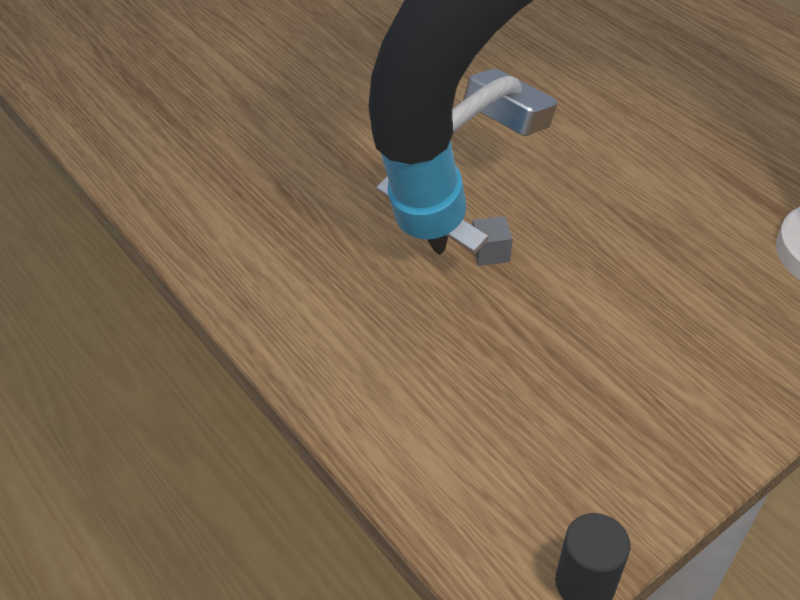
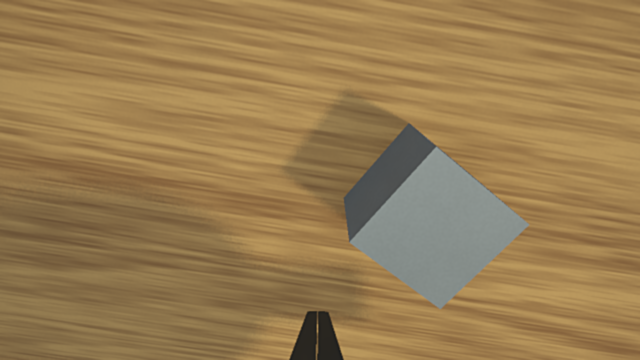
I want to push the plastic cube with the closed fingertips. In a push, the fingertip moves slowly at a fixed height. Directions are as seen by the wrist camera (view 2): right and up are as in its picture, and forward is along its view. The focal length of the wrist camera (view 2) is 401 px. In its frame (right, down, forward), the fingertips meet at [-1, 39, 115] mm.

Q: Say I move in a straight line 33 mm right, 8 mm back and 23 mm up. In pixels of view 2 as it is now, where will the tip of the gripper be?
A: [441, 241]

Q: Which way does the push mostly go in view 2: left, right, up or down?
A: right

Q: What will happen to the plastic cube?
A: It slides, and turns counterclockwise by about 35° (seen from above).

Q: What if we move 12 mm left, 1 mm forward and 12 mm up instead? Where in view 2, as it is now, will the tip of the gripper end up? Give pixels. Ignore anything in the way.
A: [277, 274]

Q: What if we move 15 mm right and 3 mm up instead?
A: [371, 306]
